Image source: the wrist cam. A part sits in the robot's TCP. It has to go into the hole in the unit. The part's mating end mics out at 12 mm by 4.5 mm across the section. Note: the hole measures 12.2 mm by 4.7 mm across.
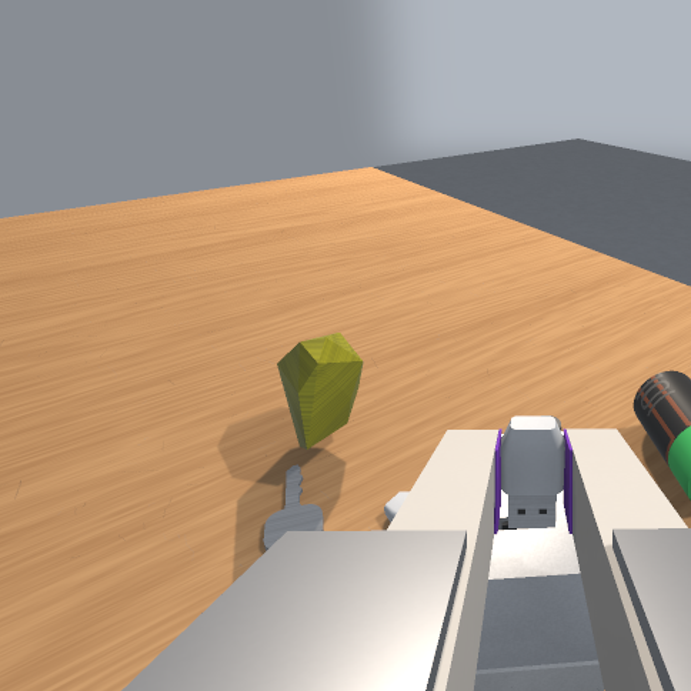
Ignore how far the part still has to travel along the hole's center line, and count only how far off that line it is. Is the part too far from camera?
No

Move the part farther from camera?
Yes

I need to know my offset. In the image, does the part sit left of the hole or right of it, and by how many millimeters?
Right of it, 3 mm

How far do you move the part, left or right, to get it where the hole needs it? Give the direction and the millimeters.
3 mm left

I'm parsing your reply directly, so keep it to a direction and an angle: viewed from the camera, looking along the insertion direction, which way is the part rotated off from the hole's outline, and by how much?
clockwise 4°

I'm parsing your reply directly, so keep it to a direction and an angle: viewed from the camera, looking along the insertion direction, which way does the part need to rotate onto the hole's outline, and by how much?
counterclockwise 4°

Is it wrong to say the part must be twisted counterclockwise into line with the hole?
No
